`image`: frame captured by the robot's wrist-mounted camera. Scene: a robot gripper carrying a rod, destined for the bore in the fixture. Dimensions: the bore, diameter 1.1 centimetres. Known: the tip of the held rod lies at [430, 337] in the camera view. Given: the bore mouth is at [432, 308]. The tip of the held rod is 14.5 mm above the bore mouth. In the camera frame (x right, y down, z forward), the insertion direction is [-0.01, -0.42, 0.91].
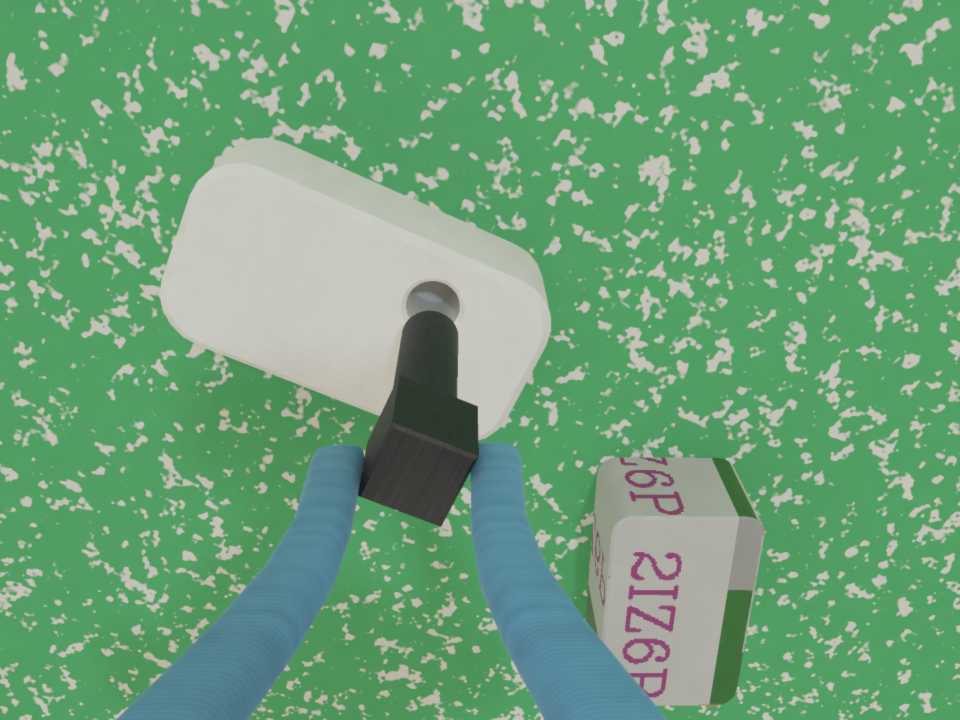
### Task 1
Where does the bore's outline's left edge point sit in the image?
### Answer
[405, 305]
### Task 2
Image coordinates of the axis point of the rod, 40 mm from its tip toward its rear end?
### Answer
[420, 446]
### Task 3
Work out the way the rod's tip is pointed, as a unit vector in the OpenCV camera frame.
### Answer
[-0.01, -0.42, 0.91]
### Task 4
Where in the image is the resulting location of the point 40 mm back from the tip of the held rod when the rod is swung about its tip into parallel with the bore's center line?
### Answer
[420, 446]
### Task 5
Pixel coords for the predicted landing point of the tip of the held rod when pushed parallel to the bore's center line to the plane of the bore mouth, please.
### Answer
[432, 308]
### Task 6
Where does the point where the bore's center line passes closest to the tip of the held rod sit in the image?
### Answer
[430, 337]
